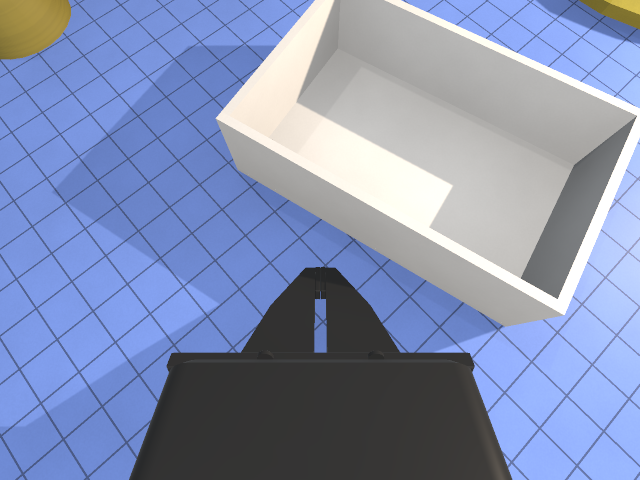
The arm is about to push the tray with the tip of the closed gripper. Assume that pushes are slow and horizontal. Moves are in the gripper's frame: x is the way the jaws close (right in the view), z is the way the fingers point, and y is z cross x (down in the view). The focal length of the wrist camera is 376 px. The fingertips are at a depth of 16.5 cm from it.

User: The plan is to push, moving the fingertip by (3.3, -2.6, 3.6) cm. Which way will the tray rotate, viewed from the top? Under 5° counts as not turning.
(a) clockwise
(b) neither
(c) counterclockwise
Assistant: b
